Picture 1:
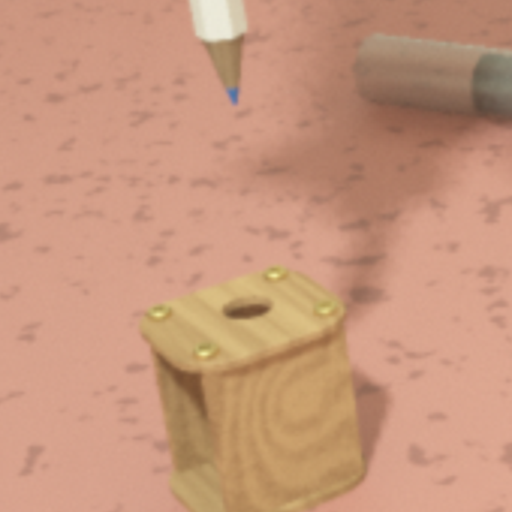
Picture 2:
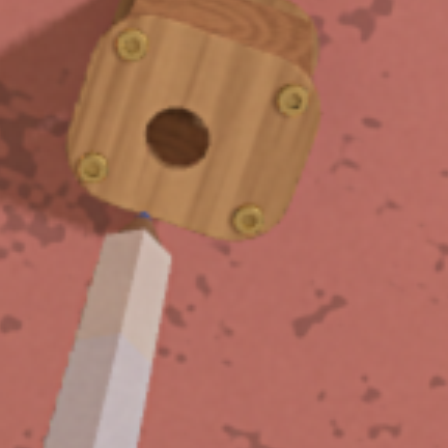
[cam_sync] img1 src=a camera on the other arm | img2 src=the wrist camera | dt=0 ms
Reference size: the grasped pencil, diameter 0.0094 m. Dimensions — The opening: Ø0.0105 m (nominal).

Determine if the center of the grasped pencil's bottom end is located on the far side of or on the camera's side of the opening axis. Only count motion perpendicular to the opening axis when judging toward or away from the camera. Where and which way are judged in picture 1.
Camera's side
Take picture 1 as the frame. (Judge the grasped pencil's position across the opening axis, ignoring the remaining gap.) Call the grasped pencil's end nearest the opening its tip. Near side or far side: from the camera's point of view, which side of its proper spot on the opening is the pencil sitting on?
Near side
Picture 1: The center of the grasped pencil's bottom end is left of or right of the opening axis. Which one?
Right
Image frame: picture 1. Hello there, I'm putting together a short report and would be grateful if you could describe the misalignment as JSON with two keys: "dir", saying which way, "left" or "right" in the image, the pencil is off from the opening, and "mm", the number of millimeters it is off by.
{"dir": "right", "mm": 4}
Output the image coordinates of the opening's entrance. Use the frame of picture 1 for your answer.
(247, 307)
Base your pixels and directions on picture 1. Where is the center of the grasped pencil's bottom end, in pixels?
(235, 103)
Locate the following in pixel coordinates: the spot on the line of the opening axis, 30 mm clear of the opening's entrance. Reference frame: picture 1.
(225, 170)
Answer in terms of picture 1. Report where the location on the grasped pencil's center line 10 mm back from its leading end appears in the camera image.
(225, 53)
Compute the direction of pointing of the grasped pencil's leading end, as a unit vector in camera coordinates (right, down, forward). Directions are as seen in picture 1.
[0.08, 0.89, 0.44]
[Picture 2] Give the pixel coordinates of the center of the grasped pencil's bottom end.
(144, 214)
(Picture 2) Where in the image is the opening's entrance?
(177, 138)
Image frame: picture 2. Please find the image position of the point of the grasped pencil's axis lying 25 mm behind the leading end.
(122, 306)
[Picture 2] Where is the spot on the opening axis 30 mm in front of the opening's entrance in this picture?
(158, 210)
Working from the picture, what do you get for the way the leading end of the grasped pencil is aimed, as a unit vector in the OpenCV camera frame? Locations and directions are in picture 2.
[-0.01, -0.42, 0.91]
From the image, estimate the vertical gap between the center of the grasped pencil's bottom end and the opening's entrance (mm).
44
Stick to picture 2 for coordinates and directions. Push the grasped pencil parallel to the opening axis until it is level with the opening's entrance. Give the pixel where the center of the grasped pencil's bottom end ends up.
(174, 107)
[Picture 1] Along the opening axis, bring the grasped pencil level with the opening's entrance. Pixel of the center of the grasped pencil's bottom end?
(267, 312)
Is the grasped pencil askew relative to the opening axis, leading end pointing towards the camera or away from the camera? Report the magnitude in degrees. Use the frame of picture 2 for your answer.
2° towards
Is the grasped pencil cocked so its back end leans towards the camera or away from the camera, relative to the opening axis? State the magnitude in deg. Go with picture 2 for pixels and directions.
2° away
